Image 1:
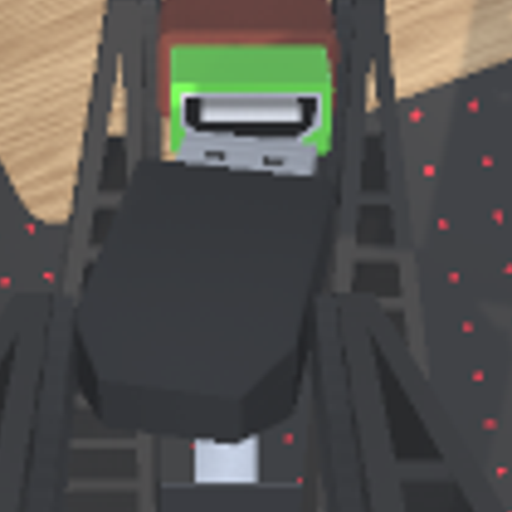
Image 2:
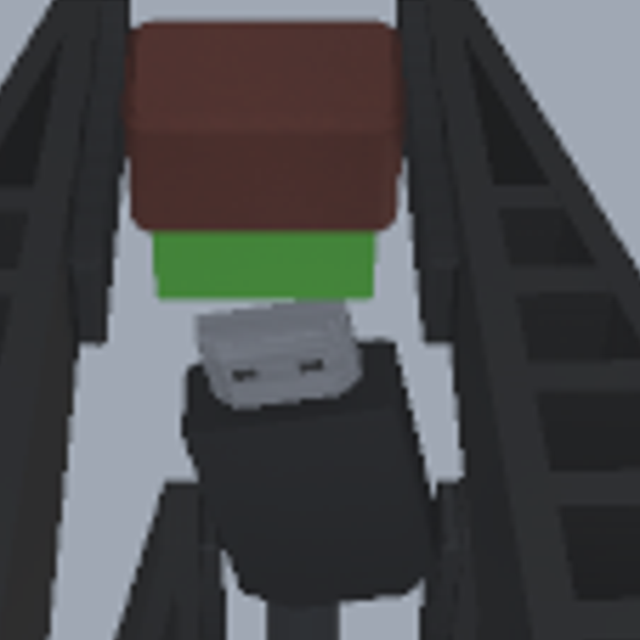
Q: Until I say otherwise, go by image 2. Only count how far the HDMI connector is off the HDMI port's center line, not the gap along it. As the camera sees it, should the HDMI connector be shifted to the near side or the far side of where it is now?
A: the near side
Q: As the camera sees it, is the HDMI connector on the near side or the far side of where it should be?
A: the far side
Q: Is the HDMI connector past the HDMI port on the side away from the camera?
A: Yes
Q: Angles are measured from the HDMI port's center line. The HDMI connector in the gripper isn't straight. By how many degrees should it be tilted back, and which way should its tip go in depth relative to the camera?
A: 7.0°, tip toward the camera
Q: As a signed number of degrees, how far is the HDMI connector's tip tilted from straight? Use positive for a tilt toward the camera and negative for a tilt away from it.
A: -7.0°
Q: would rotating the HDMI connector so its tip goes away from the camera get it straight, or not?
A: no
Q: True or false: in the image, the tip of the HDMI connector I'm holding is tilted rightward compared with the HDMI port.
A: False
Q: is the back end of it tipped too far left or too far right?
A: right
